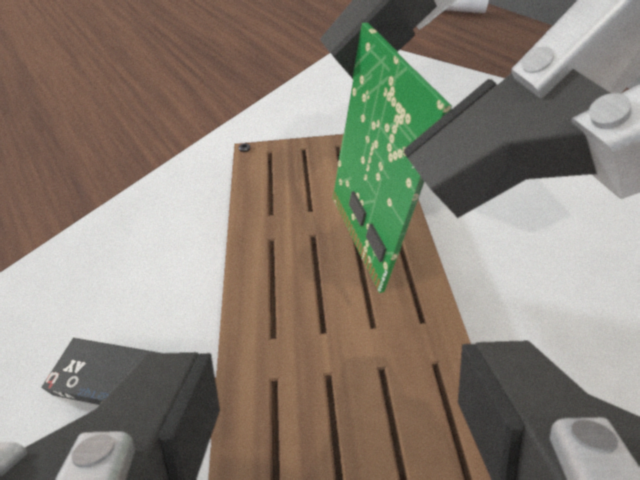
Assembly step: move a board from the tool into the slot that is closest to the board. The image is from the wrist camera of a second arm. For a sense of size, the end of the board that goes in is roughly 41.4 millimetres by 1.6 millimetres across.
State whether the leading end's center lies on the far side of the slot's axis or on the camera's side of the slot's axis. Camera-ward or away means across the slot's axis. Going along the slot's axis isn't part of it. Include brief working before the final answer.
Leading end at (355, 240), slot at (363, 275)
Gap along the axis ≈ 21.4 mm
Pushed straight in, it lands at (354, 280)
Its miss has a component of 5.9 px towards the camera
Scale that way ≈ 2.31 px/mm
Offset = 5.9 / 2.31 = 2.6 mm
Answer: camera's side

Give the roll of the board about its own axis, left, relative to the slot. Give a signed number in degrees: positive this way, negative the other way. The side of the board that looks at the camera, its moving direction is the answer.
-12

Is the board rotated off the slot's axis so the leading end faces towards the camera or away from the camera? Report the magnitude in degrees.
towards, 4°

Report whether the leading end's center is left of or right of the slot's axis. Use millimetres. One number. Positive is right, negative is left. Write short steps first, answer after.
Leading end at (355, 240), slot at (363, 275)
Gap along the axis ≈ 21.4 mm
Pushed straight in, it lands at (354, 280)
Its miss has a component of 8.8 px left
Scale that way ≈ 2.85 px/mm
Offset = 8.8 / 2.85 = 3.1 mm
Answer: -3.1

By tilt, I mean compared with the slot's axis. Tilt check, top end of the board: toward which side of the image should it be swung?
Left

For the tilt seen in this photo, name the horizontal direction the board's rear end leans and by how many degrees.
Right, 8°
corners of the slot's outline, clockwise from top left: (352, 232), (357, 231), (376, 327), (370, 328)
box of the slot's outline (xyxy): [352, 231, 376, 328]
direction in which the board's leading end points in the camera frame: [-0.11, 0.70, 0.71]
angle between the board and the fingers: 43°
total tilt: 9°
